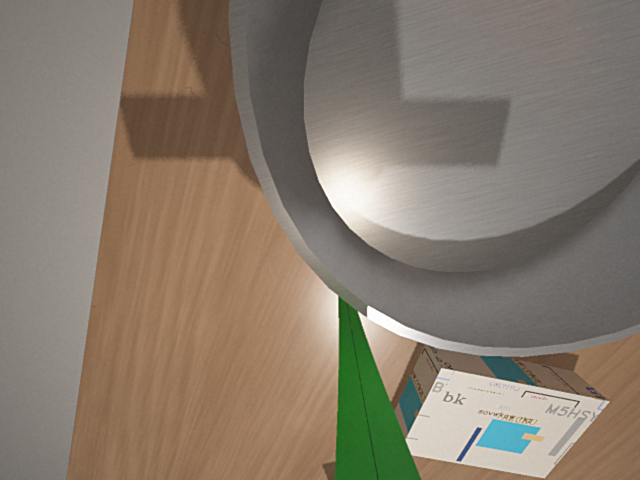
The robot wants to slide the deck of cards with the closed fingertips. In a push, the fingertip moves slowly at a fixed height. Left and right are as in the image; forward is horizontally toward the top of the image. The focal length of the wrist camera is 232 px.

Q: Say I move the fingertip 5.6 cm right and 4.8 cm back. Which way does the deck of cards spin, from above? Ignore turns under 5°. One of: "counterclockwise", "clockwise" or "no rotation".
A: no rotation
